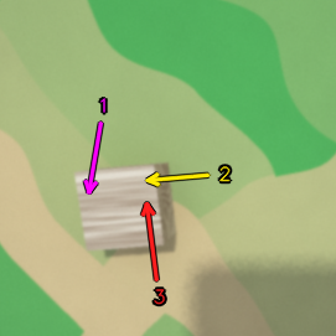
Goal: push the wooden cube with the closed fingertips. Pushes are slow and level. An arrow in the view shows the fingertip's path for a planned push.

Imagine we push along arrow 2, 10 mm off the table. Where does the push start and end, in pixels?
From (207, 175) to (147, 180)

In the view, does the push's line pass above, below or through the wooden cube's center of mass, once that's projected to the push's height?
Above it

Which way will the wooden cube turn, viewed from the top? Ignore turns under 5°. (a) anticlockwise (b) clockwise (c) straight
a
